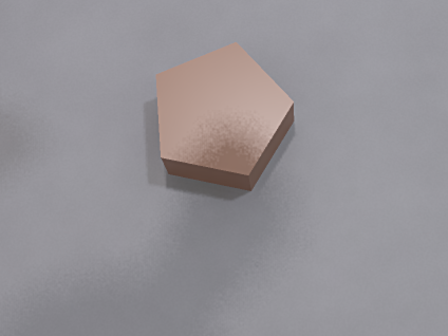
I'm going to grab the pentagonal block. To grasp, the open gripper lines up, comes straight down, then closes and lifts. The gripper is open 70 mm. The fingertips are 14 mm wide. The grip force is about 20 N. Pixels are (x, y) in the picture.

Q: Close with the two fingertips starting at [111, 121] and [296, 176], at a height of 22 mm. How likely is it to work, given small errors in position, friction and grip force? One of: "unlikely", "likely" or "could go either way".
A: could go either way
